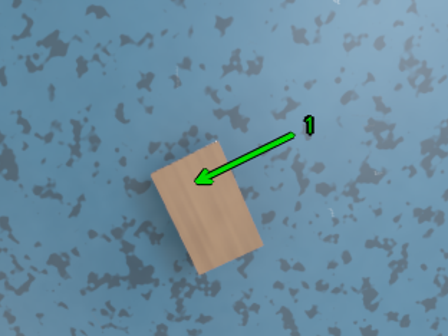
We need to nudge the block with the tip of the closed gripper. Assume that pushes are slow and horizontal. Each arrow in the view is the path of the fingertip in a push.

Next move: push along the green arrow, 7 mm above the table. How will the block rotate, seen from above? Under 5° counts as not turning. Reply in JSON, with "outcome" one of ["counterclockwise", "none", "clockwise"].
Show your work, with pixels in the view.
The push goes from (291, 135) to (197, 181).
In the view, it goes mostly left.
The center of mass is at (206, 208).
The push's line passes above the center of mass.
Pushing left, above the center of mass, turns it counterclockwise.
Answer: {"outcome": "counterclockwise"}
